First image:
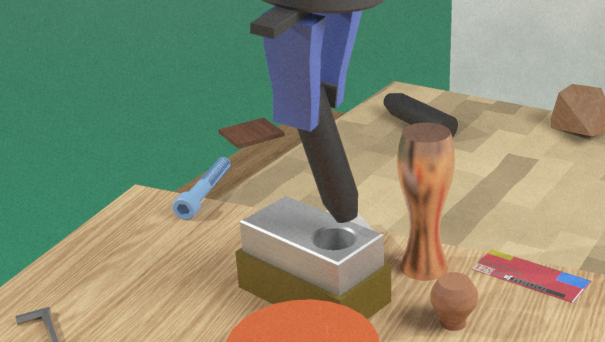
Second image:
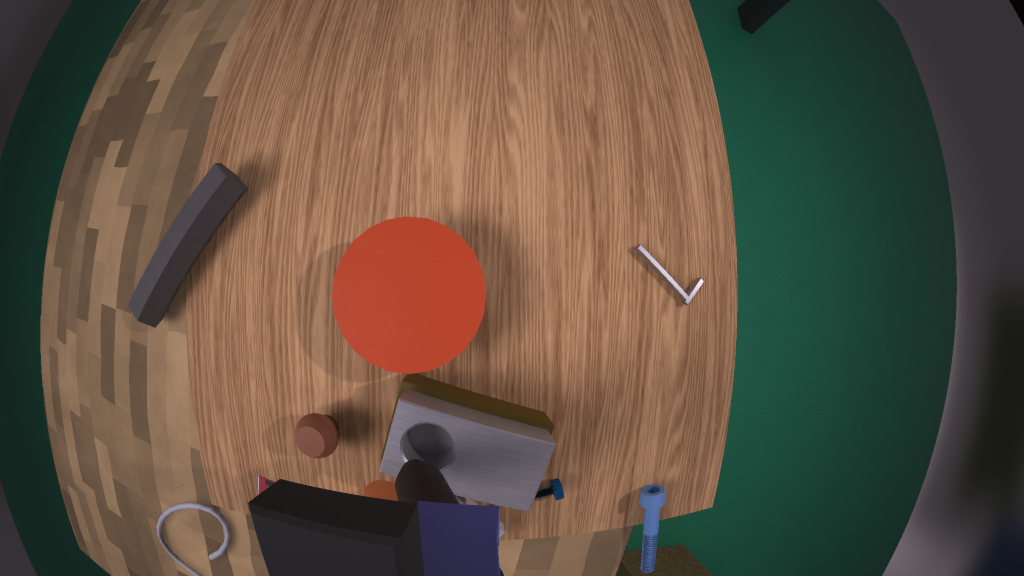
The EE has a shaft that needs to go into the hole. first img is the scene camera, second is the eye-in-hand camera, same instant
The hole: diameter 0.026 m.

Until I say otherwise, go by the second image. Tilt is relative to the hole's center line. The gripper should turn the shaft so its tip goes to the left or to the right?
So the tip goes to the right.
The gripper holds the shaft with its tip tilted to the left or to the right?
The tip is tilted to the left.
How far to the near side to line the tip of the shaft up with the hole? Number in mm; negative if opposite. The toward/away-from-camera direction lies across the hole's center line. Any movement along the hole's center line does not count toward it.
9.0
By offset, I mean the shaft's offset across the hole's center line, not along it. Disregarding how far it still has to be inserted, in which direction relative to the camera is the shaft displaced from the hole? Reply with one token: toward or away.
away
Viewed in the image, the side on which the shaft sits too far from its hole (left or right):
Left
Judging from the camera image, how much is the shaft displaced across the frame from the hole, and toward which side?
3.2 mm toward the left
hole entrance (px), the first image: [333, 237]
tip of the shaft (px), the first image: [347, 217]
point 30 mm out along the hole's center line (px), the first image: [332, 193]
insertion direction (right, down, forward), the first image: [0.05, 0.89, 0.45]
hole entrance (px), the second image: [428, 448]
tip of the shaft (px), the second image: [414, 471]
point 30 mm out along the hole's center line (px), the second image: [421, 476]
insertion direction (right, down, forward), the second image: [-0.09, 0.00, 1.00]
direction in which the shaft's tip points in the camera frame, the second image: [-0.38, -0.01, 0.92]
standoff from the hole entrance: 10.8 mm
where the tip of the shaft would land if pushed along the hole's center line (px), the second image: [417, 462]
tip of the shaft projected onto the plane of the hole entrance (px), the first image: [347, 233]
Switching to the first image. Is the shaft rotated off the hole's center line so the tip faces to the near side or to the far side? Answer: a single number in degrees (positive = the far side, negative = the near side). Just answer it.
-7
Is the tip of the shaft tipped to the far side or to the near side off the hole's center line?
near side
